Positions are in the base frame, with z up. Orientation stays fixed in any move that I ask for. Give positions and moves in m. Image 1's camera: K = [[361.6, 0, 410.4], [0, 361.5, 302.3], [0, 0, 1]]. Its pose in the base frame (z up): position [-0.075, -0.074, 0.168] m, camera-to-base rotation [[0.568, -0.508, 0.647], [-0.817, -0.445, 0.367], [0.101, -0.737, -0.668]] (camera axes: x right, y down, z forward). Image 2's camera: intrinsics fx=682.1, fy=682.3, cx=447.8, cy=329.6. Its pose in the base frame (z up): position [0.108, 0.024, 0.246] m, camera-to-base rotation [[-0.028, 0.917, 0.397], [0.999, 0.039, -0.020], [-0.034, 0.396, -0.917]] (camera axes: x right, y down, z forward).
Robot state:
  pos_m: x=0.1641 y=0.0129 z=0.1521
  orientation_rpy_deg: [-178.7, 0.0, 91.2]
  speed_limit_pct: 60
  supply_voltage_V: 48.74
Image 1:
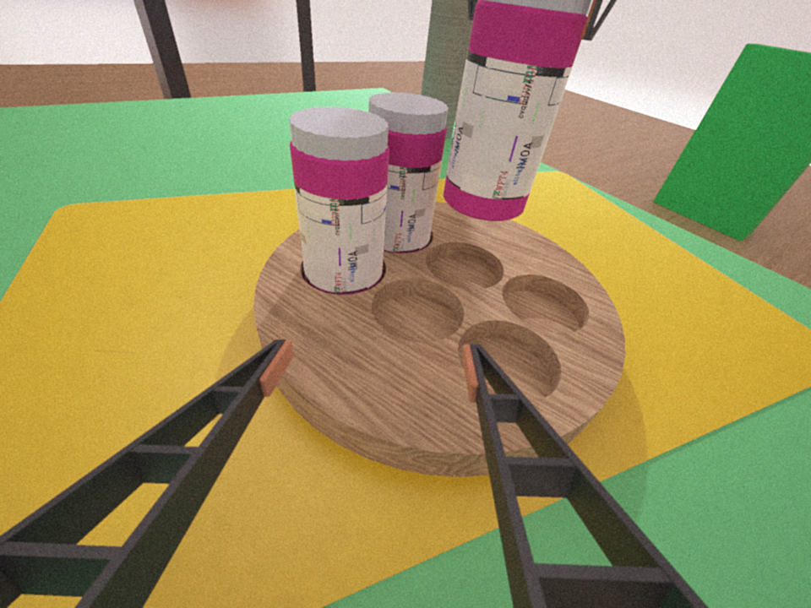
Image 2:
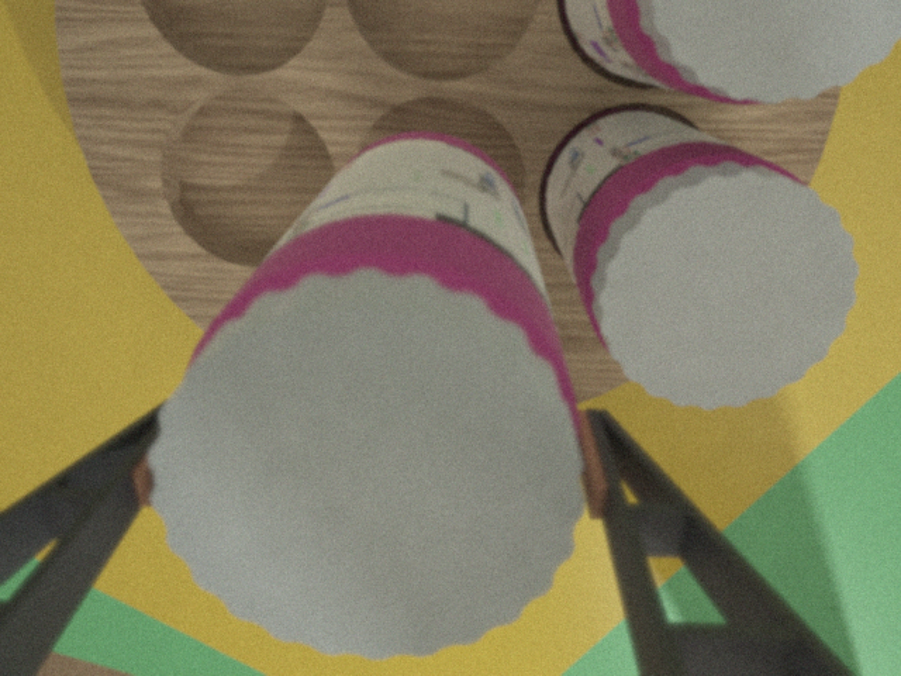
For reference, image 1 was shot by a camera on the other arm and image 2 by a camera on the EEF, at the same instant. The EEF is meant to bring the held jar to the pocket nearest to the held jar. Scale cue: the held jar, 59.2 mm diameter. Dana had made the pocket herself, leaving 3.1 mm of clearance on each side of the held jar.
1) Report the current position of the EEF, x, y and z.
x=0.1641 y=0.0129 z=0.1521
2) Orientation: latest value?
[-178.7, 0.0, 91.2]
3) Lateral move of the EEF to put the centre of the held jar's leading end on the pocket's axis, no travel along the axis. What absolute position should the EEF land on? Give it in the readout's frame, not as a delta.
x=0.1625 y=0.0144 z=0.1521
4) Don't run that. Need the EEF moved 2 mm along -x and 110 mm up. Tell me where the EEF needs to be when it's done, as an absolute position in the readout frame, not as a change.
x=0.1621 y=0.0129 z=0.2621
